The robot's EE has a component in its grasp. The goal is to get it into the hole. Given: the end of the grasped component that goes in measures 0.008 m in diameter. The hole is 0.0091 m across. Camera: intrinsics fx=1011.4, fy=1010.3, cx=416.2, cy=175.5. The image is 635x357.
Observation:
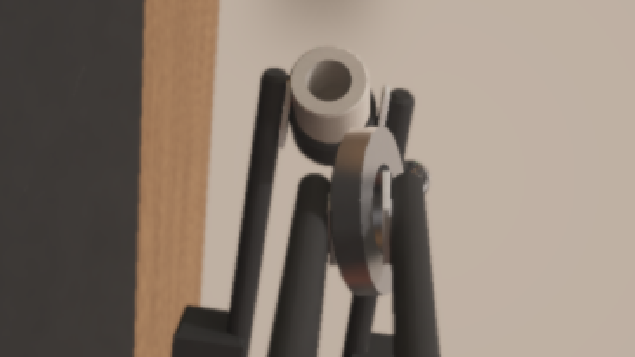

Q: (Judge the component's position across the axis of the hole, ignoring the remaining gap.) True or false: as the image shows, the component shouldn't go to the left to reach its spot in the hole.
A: False
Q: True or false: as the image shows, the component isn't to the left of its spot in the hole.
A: True
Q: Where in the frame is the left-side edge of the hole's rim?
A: [305, 81]
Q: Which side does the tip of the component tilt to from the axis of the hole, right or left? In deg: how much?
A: 16.3° right
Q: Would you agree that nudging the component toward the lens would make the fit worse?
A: Yes
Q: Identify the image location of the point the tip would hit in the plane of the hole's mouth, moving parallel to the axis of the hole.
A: [409, 187]
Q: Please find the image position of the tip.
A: [410, 179]
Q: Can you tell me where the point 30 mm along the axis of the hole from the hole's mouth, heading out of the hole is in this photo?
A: [319, 2]
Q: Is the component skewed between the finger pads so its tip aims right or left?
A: Right
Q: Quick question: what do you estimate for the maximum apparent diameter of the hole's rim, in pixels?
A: 46
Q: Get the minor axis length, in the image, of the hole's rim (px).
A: 41
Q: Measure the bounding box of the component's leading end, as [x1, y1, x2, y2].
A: [390, 159, 430, 199]
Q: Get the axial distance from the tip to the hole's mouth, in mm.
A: 4.1
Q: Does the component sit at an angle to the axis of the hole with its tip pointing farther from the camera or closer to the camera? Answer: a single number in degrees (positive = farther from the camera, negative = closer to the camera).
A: +30.9
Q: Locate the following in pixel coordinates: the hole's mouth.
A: [328, 80]
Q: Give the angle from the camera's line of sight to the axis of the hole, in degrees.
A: 26.2
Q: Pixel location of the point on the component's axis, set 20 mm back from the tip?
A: [381, 202]
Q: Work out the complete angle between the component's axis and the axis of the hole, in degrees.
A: 34.5
